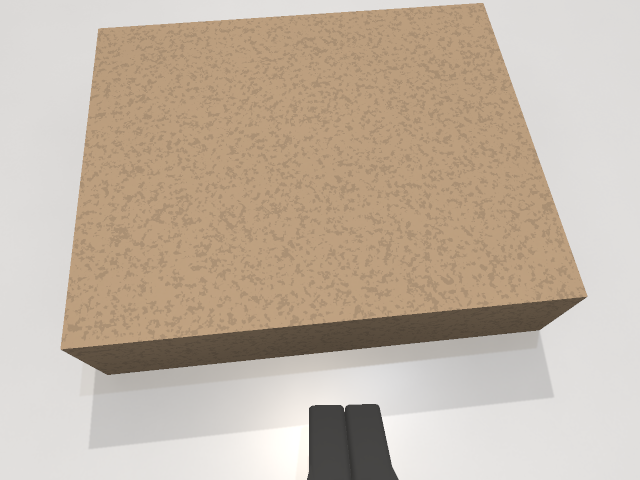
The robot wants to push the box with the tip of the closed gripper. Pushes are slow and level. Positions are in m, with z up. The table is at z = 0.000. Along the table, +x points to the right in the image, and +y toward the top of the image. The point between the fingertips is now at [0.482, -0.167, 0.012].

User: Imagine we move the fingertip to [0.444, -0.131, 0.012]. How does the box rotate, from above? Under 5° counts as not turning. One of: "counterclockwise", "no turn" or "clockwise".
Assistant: clockwise
